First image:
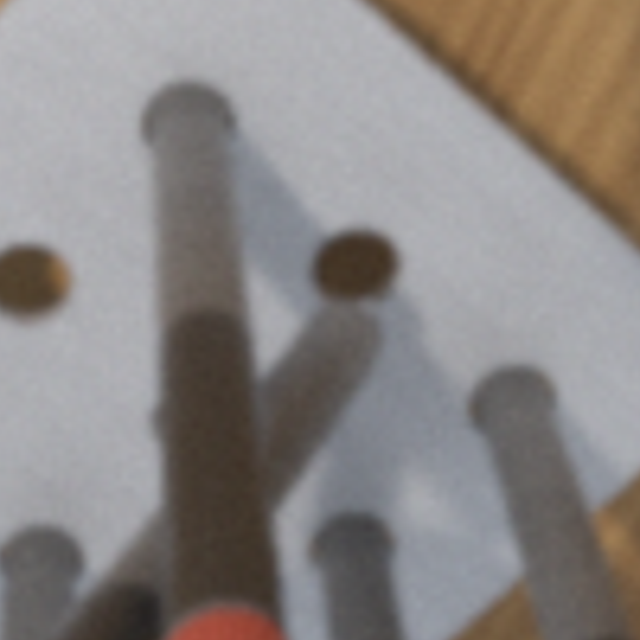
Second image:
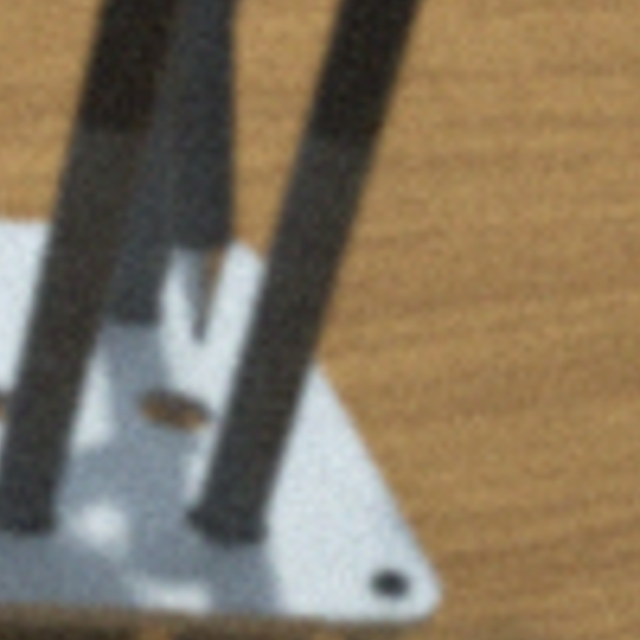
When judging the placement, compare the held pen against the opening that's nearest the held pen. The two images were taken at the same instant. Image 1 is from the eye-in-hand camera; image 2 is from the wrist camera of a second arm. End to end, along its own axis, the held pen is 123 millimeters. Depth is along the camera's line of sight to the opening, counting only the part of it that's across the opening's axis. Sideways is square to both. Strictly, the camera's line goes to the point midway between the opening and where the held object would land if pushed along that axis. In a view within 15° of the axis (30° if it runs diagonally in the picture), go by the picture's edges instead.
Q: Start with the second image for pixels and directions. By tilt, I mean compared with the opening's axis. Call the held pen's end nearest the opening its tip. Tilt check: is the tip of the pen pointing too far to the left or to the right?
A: right
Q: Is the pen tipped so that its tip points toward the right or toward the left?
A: Its tip points toward the right.
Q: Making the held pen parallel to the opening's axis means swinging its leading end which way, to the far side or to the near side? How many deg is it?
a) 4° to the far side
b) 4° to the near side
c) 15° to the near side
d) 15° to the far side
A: d
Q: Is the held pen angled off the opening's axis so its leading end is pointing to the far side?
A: no
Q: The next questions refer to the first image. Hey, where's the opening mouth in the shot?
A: (356, 269)
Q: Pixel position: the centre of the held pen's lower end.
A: (371, 301)
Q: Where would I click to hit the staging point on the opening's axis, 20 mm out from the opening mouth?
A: (378, 363)
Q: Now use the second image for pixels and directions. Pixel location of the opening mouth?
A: (175, 409)
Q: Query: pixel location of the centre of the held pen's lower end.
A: (200, 345)
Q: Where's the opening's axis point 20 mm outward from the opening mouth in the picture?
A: (216, 257)
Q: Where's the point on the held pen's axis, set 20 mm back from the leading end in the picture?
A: (200, 169)
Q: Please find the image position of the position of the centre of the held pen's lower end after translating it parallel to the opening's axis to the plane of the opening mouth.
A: (182, 409)
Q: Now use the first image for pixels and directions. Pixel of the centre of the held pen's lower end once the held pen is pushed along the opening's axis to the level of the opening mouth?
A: (362, 262)
